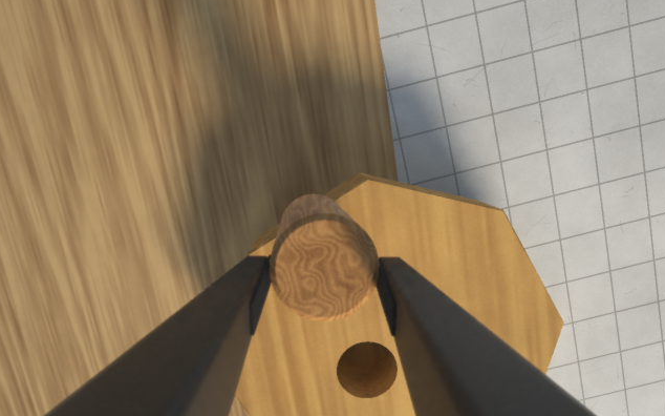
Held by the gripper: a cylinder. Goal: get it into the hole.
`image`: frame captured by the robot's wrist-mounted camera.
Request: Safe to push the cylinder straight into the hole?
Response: Not yet. Tilt the cylinder's back end 2 degrees away from the viewer, pivoting on its tip. Move the cylinder 11 mm to the right and 67 mm away from the viewer. Then guide it straight in.
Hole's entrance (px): [367, 370]
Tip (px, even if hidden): [313, 226]
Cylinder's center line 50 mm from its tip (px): [318, 244]
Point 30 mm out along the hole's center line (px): [374, 402]
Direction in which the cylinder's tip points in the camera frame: [-0.05, -0.20, 0.98]
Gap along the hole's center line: 2 mm
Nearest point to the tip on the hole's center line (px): [367, 371]
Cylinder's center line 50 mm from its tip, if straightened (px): [314, 250]
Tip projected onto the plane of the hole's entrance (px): [313, 226]
